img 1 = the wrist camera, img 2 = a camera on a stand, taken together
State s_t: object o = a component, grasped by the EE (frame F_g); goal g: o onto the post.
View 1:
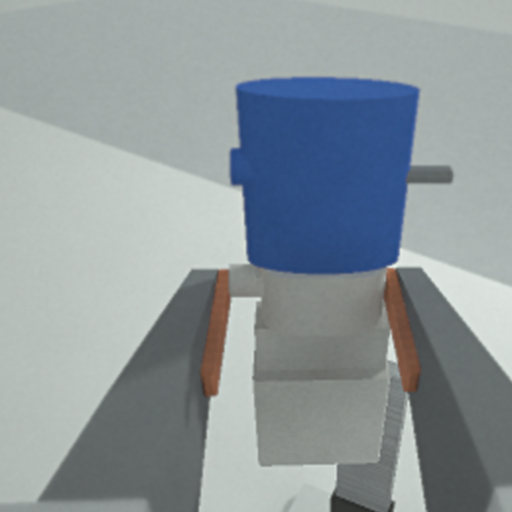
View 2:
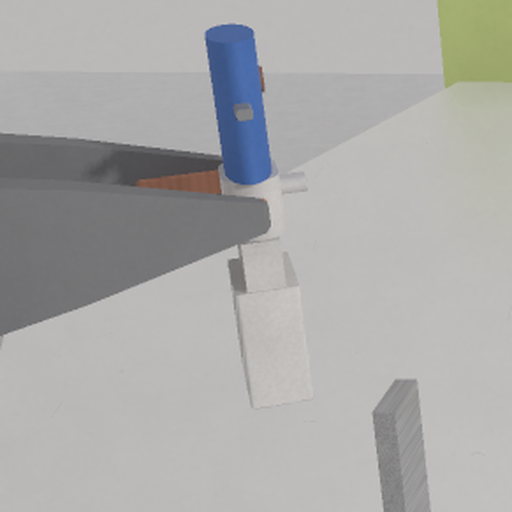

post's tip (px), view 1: [378, 364]
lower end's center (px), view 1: [318, 439]
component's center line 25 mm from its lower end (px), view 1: [321, 347]
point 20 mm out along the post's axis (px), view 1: [386, 296]
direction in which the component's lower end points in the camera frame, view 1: [-0.04, 0.81, 0.59]
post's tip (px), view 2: [395, 395]
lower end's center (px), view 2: [277, 382]
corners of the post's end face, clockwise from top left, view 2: [395, 378], [417, 379], [394, 412], [372, 412]
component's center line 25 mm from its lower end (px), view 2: [261, 264]
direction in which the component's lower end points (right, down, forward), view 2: [0.06, 0.94, 0.32]
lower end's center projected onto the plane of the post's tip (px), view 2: [277, 385]
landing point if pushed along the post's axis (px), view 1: [318, 441]
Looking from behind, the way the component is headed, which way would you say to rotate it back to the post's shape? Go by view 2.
Clockwise.
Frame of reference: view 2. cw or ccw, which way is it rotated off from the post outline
ccw
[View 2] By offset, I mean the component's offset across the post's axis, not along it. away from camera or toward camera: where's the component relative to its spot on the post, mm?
away from camera, 13 mm
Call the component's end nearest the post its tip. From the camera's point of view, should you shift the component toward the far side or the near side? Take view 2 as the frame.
The near side
